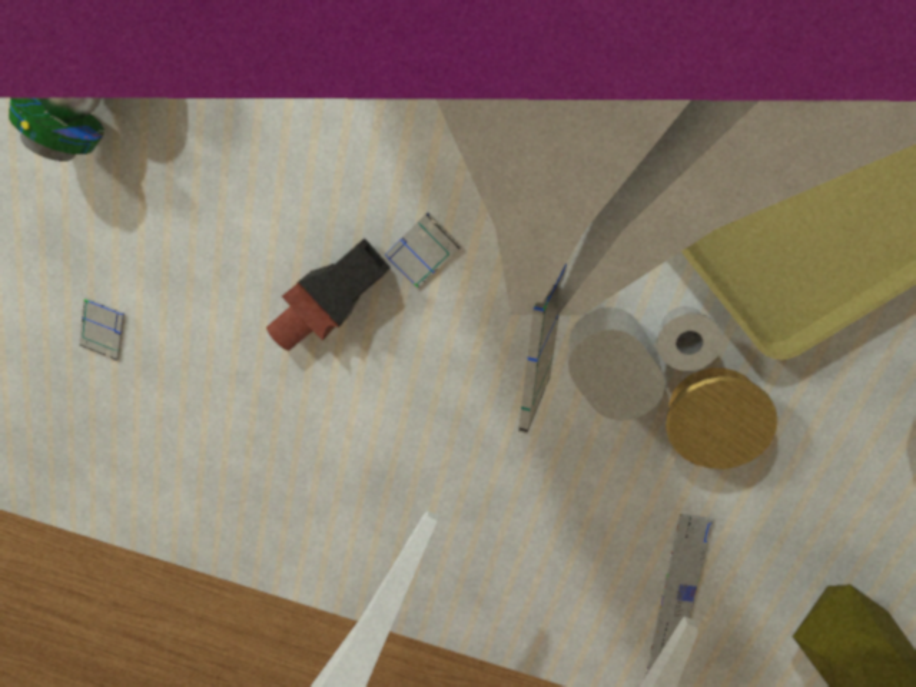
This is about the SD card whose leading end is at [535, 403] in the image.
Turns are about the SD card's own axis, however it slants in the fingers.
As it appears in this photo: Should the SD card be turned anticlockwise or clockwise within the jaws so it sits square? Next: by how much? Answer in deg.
Anticlockwise, 19°
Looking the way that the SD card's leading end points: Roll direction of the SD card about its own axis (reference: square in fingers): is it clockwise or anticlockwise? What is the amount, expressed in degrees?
Clockwise, 19°
